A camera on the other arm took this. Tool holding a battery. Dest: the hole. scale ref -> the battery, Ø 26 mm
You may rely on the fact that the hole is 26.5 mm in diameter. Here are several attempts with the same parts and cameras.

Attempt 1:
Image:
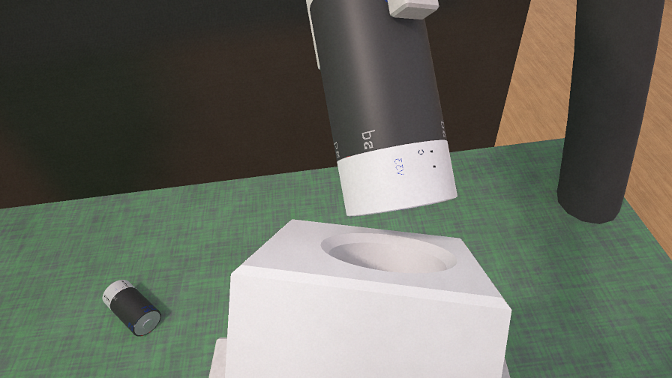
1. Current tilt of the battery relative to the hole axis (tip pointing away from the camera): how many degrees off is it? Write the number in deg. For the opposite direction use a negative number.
-6.5
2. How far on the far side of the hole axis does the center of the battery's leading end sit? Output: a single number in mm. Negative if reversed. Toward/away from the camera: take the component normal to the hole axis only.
5.7
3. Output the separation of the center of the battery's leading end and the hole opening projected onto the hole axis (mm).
9.2 mm

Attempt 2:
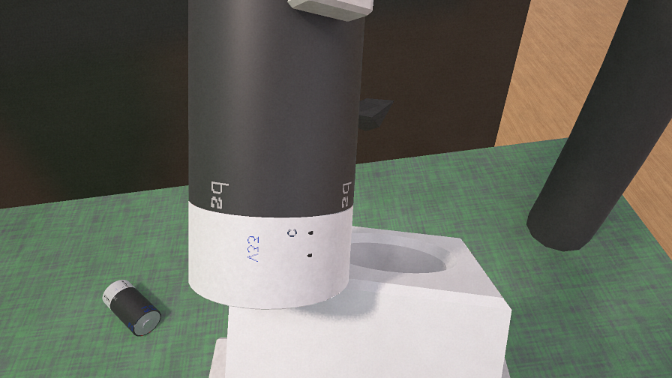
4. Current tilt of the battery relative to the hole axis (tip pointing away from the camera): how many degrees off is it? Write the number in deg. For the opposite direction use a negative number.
1.5
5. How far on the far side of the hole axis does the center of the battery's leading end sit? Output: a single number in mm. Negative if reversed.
-26.0
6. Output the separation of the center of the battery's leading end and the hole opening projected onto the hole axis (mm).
0.6 mm

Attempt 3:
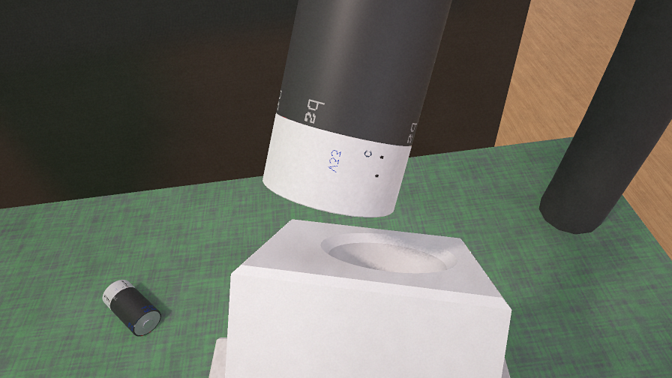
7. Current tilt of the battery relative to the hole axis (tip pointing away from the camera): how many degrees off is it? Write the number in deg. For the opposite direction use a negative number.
4.9
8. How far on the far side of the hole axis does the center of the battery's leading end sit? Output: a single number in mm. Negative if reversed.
-12.5
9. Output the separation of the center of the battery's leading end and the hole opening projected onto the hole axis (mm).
13.3 mm

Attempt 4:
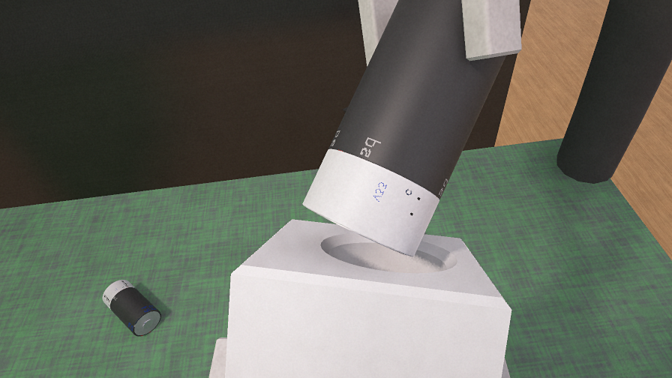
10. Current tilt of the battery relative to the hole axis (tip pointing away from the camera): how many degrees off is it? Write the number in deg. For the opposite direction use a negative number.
-11.7
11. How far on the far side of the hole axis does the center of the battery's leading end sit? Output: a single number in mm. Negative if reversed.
-5.2
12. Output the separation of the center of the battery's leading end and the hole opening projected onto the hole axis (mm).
4.8 mm

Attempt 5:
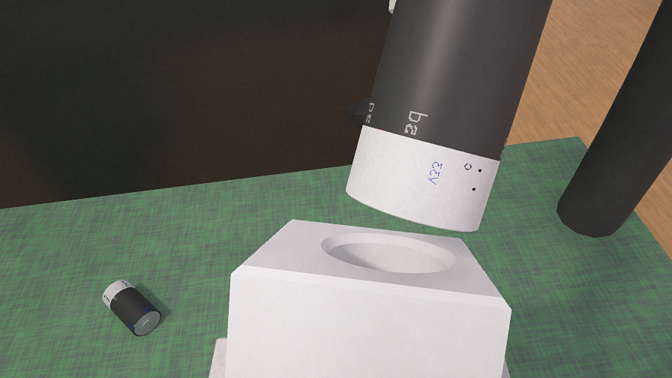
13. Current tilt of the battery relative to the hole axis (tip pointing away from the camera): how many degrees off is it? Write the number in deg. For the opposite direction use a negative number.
0.3
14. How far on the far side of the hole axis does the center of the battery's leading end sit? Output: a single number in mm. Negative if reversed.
-12.1
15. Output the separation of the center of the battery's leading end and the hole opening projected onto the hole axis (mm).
12.0 mm

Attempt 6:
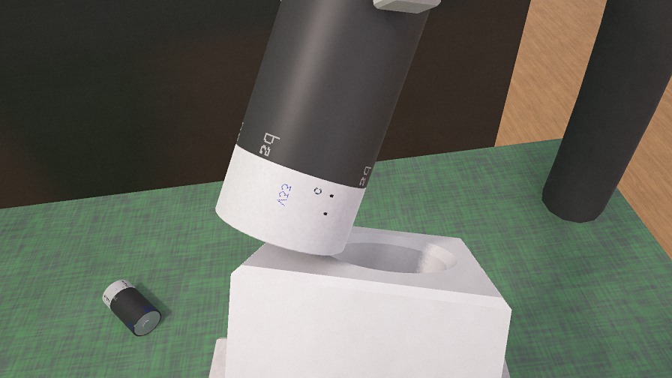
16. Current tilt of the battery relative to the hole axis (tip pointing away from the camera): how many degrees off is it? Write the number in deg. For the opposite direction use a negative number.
-0.9
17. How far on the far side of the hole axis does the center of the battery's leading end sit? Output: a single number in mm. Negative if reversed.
-12.5
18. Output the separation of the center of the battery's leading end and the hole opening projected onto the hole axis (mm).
5.7 mm

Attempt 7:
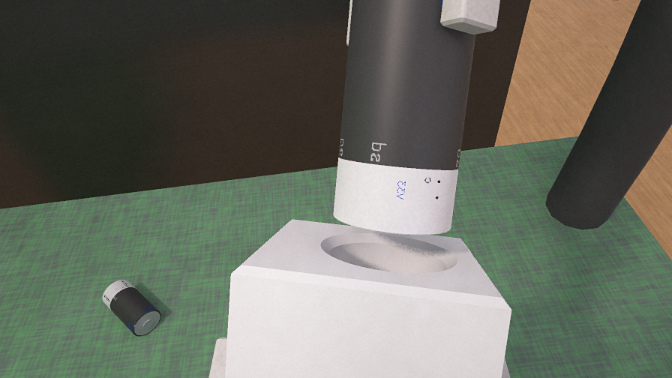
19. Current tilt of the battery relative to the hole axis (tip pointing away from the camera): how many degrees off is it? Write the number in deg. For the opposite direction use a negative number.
0.0
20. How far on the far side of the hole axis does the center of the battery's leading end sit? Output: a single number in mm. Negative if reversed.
0.0
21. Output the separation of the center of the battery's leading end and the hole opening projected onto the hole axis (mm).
6.7 mm

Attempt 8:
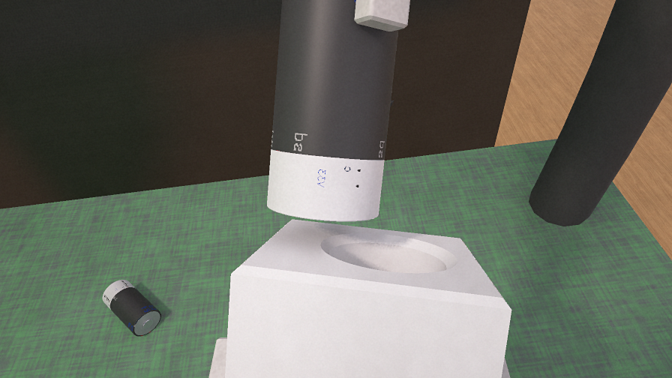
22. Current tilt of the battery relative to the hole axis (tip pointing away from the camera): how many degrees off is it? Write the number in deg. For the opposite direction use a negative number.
-0.7
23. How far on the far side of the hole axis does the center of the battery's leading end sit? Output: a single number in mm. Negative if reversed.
3.5
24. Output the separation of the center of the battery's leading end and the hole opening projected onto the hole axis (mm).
6.9 mm
